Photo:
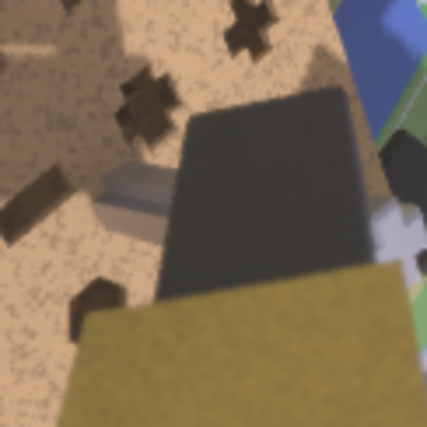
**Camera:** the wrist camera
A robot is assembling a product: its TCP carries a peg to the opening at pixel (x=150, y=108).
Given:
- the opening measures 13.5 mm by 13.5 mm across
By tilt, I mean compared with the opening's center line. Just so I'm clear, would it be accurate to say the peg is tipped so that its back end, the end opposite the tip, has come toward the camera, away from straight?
Yes

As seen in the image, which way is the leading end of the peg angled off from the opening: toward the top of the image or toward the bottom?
bottom

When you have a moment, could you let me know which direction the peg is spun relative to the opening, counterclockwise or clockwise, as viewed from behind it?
Clockwise

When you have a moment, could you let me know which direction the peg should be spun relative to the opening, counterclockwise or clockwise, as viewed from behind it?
Counterclockwise

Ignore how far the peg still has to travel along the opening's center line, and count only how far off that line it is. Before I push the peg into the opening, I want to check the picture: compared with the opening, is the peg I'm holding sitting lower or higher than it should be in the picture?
lower

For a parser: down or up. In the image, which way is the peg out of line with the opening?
down

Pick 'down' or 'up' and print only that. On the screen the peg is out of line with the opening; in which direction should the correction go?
up
